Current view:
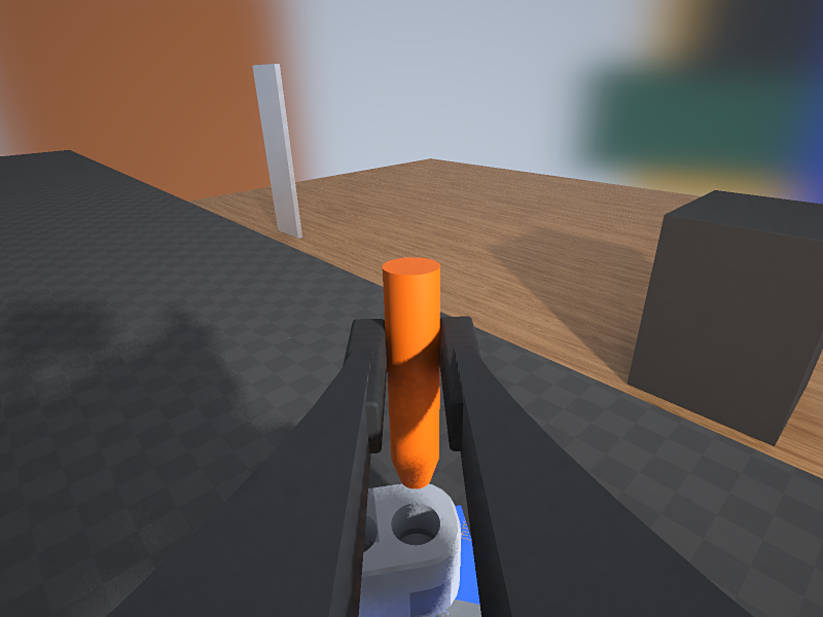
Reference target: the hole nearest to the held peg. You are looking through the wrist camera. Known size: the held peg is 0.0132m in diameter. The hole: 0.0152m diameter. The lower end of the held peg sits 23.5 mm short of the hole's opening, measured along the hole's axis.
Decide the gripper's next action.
Tilt the held peg's upper end 3° toward the camera, pivoting on its leading end. Move the held peg 4.1 mm away from the camera. Then push it straight in.
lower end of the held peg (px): [415, 477]
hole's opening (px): [415, 523]
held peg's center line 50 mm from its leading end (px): [412, 313]
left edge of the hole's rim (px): [391, 524]
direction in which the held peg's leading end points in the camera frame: [0.02, 0.92, 0.39]
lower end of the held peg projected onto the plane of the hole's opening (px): [417, 534]
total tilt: 3°
